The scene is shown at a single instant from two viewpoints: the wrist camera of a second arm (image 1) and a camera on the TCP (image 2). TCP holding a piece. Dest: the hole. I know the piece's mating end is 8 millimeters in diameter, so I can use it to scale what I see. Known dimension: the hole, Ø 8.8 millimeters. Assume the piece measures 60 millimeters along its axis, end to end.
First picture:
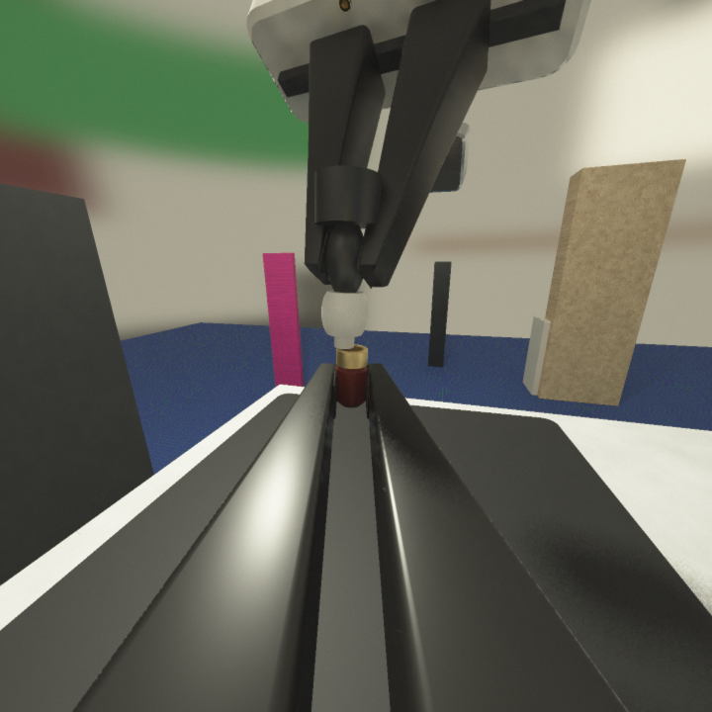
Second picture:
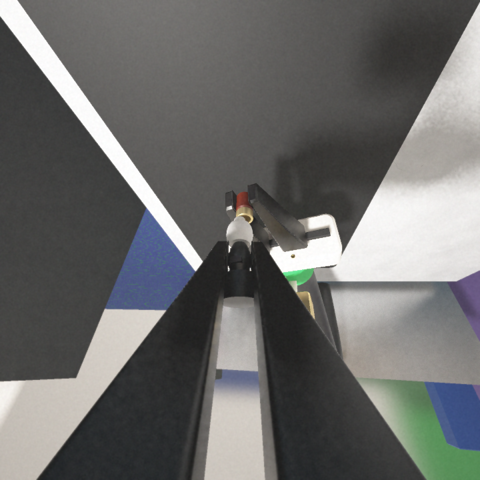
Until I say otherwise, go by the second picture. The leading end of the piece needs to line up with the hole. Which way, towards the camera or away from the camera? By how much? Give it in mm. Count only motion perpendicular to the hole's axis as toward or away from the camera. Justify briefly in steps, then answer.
The second picture: leading end at (239, 219), hole at (244, 219)
The first picture: leading end at (344, 346), hole at (352, 348)
Let g be the gap along the axis, d the offset away from the second picture's camera, and s the offset to the right in the second picture
s ≈ -3.6 mm
In the second picture it looks 0.1 mm out along the axis: 0.77 g + 0.63 d + 0.01 s = 0.1
In the first picture it looks 0.6 mm out along the axis: 0.96 g - 0.25 d - 0.11 s = 0.6
Solving: g = 0.2 mm, d = 0.0 mm
Answer: 0.0 mm

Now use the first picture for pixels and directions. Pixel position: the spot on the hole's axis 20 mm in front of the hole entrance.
(353, 296)

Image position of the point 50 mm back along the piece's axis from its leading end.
(347, 208)

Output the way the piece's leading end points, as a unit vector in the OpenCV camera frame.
[-0.04, 0.95, 0.31]

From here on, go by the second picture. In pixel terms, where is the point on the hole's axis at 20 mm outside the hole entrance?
(244, 242)

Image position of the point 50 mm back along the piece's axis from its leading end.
(239, 286)

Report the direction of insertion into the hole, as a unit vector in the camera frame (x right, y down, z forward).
[0.01, -0.84, 0.55]

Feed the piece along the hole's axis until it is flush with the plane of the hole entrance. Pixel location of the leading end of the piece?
(239, 219)

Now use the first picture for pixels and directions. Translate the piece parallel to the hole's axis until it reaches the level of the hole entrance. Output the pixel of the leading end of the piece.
(344, 346)

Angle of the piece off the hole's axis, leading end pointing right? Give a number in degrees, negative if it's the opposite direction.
-1
